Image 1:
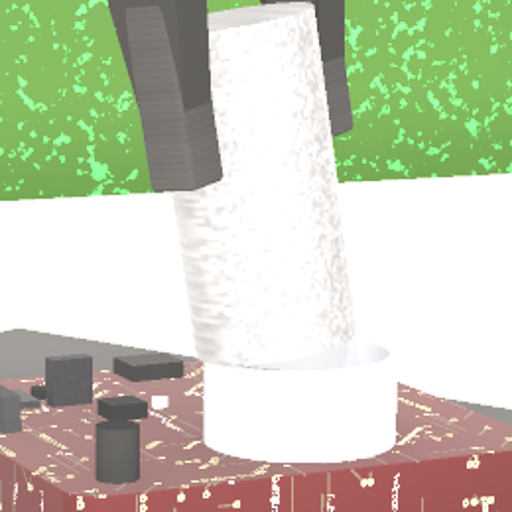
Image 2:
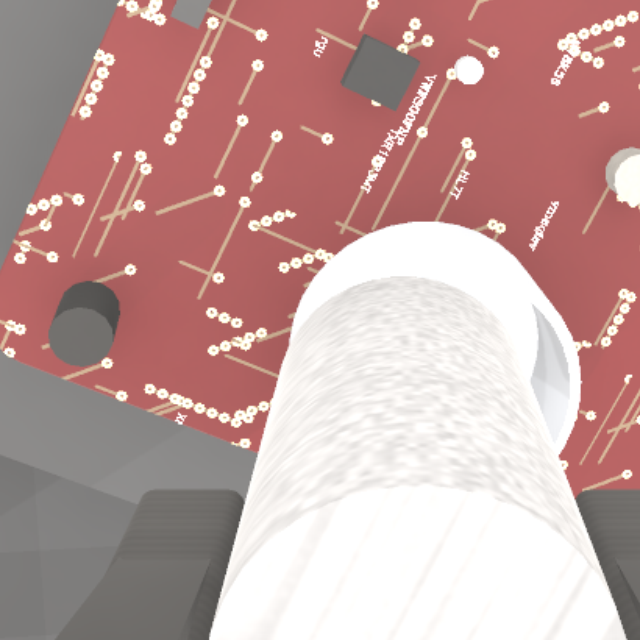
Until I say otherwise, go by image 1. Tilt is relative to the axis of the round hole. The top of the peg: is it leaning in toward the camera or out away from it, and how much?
In toward the camera, 3 degrees
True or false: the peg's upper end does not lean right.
true
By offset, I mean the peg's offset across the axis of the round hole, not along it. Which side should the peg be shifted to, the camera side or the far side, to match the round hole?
The far side, 3 mm.
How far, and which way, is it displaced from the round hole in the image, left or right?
4 mm left
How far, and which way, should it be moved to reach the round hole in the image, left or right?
4 mm right
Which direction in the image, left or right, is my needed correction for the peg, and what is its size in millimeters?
Right, 4 mm
